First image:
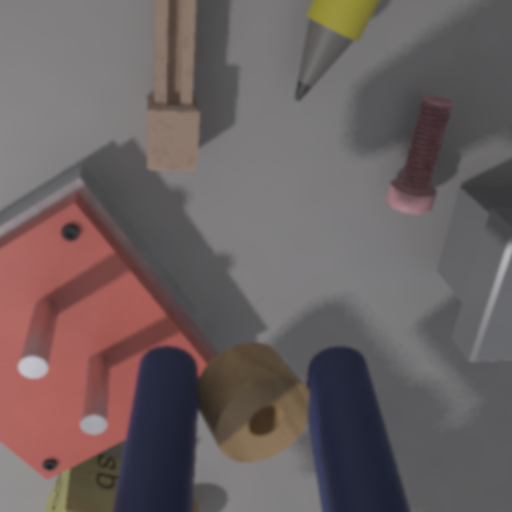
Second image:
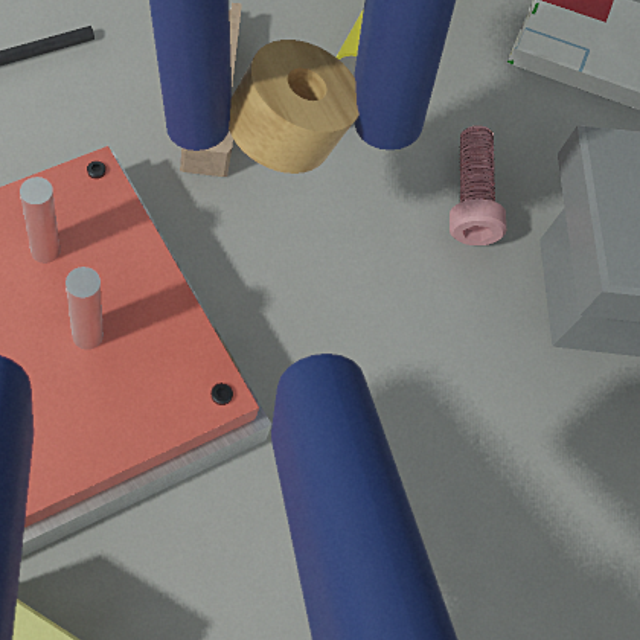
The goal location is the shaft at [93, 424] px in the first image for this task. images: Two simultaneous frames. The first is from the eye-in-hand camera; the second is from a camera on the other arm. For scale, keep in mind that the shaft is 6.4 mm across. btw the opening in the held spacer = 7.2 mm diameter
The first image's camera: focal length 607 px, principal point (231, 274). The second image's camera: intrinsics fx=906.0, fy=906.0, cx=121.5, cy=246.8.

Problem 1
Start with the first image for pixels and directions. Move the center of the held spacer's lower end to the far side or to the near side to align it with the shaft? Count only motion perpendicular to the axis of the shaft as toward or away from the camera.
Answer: Far side
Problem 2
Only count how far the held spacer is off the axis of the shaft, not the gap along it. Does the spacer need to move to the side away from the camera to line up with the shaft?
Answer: Yes
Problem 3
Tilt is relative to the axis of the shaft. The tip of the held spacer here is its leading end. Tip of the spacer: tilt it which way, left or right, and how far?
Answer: 15° to the right
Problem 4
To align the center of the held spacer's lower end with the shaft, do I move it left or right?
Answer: Left
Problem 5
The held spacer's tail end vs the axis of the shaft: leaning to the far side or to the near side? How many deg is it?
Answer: Near side, 3°
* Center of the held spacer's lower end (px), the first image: (240, 383)
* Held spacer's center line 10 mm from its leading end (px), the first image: (260, 413)
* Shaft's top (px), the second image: (83, 282)
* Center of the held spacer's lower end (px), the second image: (278, 128)
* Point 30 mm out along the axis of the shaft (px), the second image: (74, 191)
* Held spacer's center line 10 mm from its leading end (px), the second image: (301, 92)
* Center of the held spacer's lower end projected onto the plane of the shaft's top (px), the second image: (265, 182)
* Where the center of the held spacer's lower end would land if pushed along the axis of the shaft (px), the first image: (229, 332)
